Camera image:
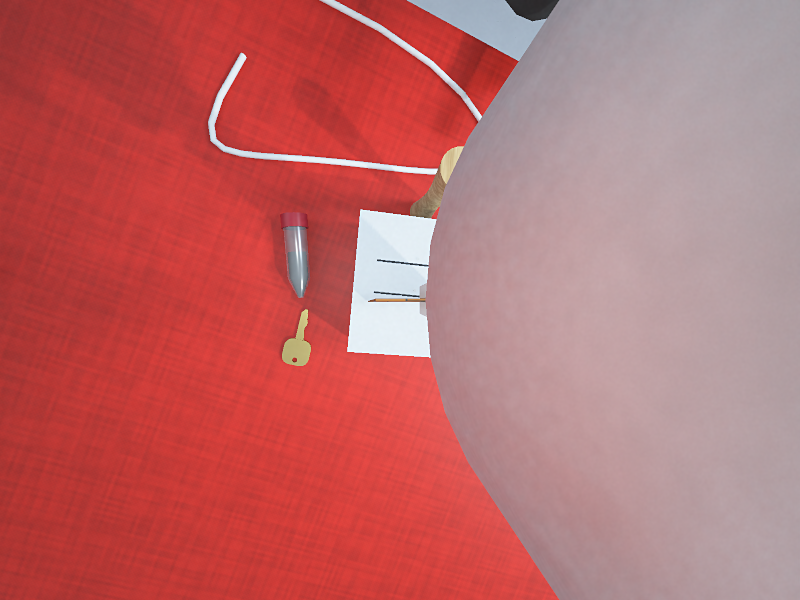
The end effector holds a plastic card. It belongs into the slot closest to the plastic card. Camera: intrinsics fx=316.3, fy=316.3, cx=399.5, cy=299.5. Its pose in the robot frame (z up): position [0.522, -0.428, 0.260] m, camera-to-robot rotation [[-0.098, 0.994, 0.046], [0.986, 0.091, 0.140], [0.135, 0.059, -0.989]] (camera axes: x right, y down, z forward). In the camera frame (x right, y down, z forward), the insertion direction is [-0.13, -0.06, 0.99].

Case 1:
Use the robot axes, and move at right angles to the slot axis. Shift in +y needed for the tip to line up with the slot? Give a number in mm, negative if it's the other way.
3.5
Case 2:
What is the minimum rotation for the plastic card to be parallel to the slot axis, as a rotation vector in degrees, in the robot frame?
[0, 4, 0]
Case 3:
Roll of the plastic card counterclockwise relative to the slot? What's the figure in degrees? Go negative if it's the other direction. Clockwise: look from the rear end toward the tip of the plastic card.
5
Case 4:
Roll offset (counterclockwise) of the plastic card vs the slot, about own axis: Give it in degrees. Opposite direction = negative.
5
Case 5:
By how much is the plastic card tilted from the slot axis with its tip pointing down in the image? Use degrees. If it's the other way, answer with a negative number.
4
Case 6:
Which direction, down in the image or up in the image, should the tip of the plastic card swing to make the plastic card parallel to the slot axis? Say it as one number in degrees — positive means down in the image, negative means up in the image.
-4
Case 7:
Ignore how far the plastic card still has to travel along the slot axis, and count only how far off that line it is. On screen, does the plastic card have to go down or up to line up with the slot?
Up
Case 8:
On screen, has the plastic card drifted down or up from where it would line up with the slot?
Down
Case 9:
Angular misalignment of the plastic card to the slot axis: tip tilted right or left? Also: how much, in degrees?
0°
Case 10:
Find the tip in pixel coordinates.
[408, 301]
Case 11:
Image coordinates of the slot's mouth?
[414, 295]
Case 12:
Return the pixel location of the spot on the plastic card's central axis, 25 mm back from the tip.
[415, 301]
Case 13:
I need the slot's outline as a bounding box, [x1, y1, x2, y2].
[375, 291, 451, 300]
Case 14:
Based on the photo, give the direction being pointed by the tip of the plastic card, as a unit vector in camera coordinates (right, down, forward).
[-0.13, 0.01, 0.99]
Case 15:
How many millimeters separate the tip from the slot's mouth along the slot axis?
Can't tell exactly from nearly end-on: probably 0 to 5 mm. A look from the side would settle it.
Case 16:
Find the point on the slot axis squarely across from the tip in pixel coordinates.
[414, 296]
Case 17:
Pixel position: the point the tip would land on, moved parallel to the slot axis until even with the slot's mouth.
[408, 301]
